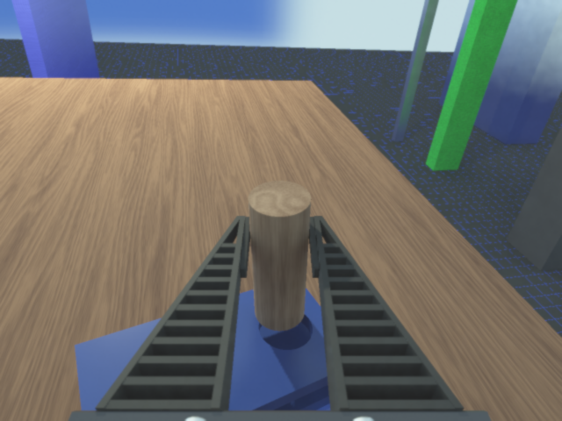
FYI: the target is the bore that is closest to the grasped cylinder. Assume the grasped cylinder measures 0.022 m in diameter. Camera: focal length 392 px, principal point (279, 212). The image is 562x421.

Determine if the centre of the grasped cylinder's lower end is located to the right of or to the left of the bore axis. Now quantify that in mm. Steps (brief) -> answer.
Bottom at (279, 310), bore at (285, 327)
Gap along the axis ≈ 3.5 mm
Pushed straight in, it lands at (279, 315)
Its miss has a component of 7.8 px left
Scale that way ≈ 2.27 px/mm
Offset = 7.8 / 2.27 = 3.4 mm
So: 3.4 mm left
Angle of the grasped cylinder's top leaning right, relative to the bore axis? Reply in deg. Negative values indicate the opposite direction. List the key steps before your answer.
Bottom at (279, 310)
50 mm back along its center line: (279, 221)
If it were straight, that would be at (288, 217)
The difference has a component of 8.3 px left
At about 2.7 px/mm, that's 8.3 / 2.7 = 3.1 mm
Its top leans asin(3.1 / 50) = 4° that way, so its bottom points right
So: -4
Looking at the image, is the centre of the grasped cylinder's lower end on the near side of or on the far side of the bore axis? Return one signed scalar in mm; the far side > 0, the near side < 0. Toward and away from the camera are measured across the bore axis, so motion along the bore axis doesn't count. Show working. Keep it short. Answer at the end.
Bottom at (279, 310), bore at (285, 327)
Gap along the axis ≈ 3.5 mm
Pushed straight in, it lands at (279, 315)
Its miss has a component of 10.9 px to the far side
Scale that way ≈ 1.77 px/mm
Offset = 10.9 / 1.77 = 6.2 mm
So: 6.2
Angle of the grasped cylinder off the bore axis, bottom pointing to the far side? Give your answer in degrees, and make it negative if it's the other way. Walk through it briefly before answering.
If it were straight, the grasped cylinder would be seen about 43° from end-on
It's seen about 39° from end-on
Its top leans 43 - 39 = 4° to the near side, so its bottom points to the far side
So: 4
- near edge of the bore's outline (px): (283, 349)
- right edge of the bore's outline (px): (312, 330)
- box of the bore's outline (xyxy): [258, 306, 312, 350]
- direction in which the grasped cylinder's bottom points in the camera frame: [0.00, 0.80, 0.60]
